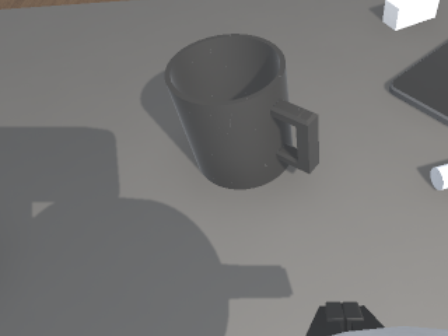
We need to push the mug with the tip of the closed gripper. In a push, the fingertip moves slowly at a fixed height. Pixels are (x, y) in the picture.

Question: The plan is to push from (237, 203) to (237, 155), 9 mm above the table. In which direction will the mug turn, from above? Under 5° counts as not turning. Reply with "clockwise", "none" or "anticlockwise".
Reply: clockwise

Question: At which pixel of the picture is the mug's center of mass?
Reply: (244, 123)

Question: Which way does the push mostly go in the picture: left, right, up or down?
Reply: up
